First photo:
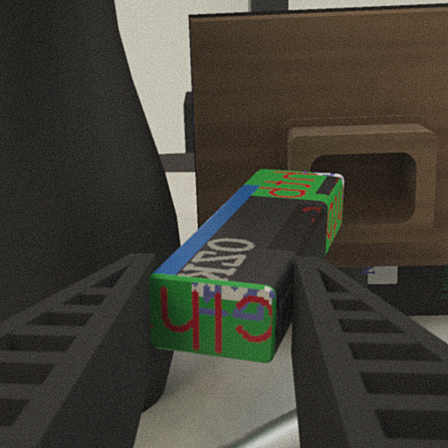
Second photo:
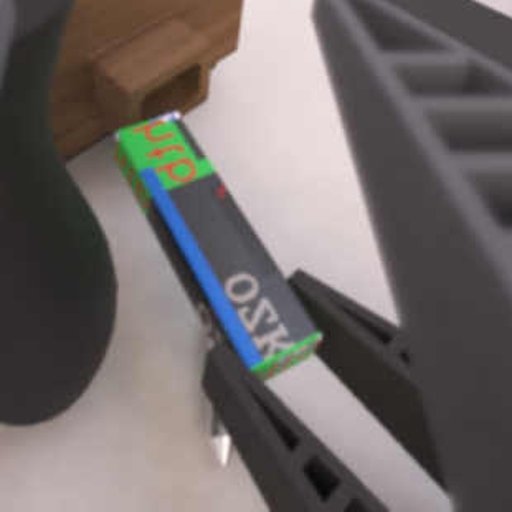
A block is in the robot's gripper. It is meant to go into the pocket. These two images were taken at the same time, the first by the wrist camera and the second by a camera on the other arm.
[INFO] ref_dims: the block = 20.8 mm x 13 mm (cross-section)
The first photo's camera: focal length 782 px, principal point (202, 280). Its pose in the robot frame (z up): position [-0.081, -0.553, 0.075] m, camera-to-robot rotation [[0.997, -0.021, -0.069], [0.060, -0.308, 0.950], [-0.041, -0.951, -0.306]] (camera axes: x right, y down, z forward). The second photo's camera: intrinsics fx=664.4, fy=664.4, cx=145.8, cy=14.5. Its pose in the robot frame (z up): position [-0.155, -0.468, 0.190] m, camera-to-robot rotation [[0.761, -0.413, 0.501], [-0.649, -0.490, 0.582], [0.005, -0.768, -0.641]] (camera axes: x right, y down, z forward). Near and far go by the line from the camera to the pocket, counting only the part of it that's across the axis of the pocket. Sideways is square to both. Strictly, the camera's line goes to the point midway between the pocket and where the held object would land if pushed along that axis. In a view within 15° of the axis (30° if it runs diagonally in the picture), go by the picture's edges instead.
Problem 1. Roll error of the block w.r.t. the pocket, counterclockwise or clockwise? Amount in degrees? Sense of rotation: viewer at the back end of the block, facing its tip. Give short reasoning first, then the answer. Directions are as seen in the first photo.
Across its tip, its midline runs from (258, 194) to (341, 201)
Matched to the pocket, that would run from (258, 196) to (341, 199)
So it's rolled about 2° clockwise
Final answer: 2 deg clockwise
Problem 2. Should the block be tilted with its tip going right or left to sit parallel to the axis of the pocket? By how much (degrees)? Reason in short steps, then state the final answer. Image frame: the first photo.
Tip at (299, 197)
50 mm back along its center line: (244, 272)
If it were straight, that would be at (315, 257)
The difference has a component of 70.2 px left
At about 5.64 px/mm, that's 70.2 / 5.64 = 12.4 mm
Its back end leans asin(12.4 / 50) = 14° that way, so its tip points right
Final answer: 14 deg left
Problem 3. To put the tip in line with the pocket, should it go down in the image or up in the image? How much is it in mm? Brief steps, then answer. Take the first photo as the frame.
Tip at (299, 197), pocket at (362, 189)
Gap along the axis ≈ 5.8 mm
Pushed straight in, it lands at (297, 193)
Its miss has a component of 4.1 px down in the image
Scale that way ≈ 4.06 px/mm
Offset = 4.1 / 4.06 = 1.0 mm
Final answer: 1.0 mm up
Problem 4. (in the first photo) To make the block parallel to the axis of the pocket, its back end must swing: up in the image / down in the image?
Up
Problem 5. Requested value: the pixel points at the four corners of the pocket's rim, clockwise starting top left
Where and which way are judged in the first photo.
(309, 155), (417, 151), (414, 223), (309, 226)
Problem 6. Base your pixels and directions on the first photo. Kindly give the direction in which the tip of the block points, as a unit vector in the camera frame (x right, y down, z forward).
[0.31, -0.36, 0.88]
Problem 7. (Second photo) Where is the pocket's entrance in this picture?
(171, 97)
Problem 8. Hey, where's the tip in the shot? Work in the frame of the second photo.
(145, 134)
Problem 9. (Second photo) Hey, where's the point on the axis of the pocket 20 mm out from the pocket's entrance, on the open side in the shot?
(216, 135)
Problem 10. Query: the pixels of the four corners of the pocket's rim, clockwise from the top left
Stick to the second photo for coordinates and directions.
(140, 97), (202, 59), (198, 97), (140, 135)
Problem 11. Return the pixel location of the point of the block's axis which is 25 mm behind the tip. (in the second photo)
(185, 201)
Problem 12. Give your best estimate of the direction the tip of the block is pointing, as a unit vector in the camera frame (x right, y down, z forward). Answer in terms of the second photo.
[-0.44, -0.62, 0.65]
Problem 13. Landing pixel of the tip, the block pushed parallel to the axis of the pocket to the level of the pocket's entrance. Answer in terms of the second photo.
(133, 122)
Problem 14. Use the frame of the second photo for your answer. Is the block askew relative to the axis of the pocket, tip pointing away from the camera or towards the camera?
Away
